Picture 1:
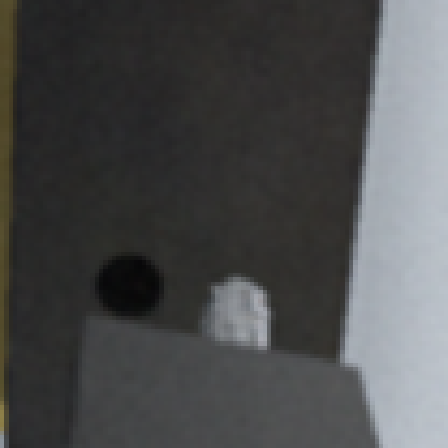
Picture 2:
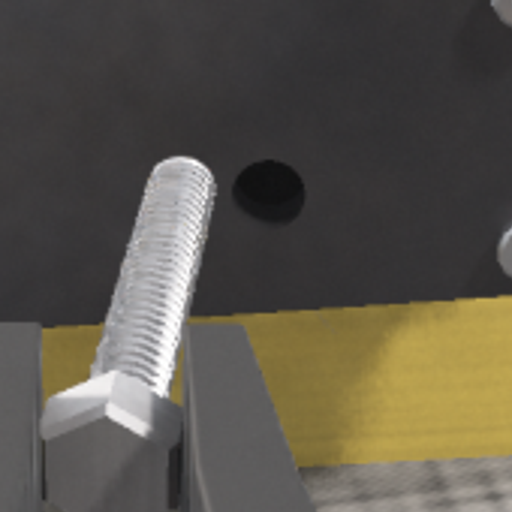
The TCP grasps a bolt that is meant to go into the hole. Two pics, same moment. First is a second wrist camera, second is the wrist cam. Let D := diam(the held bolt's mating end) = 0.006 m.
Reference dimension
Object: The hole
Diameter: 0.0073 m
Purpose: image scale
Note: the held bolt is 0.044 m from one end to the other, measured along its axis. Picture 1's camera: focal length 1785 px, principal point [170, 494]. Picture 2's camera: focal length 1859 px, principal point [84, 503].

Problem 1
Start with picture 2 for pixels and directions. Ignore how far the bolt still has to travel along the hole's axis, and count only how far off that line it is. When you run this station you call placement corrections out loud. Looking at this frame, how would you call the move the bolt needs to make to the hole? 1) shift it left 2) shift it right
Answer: 2

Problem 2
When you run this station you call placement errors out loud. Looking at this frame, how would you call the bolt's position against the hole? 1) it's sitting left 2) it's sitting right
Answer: 1

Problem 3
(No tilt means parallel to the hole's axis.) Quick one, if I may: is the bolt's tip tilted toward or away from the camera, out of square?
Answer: Toward

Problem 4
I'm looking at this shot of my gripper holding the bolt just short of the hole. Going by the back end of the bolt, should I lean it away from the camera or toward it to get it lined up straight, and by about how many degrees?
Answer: Toward the camera, 4°

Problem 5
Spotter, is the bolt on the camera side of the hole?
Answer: Yes

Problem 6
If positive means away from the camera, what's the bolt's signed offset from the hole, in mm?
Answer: -8 mm

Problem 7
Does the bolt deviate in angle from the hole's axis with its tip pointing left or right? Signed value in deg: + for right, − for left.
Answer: 1
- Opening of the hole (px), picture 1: [129, 286]
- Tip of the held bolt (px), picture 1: [236, 309]
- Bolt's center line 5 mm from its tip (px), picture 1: [234, 325]
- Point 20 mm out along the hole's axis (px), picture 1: [125, 352]
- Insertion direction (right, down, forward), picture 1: [0.00, -0.42, 0.91]
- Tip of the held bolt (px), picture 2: [181, 187]
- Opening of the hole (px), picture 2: [268, 195]
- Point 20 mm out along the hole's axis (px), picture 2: [259, 278]
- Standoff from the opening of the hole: 22 mm
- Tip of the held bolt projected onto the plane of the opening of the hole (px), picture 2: [199, 102]
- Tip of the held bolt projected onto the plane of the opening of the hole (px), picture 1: [228, 240]

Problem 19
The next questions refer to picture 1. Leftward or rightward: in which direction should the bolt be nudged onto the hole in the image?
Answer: Leftward

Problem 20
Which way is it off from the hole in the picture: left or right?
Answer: Right
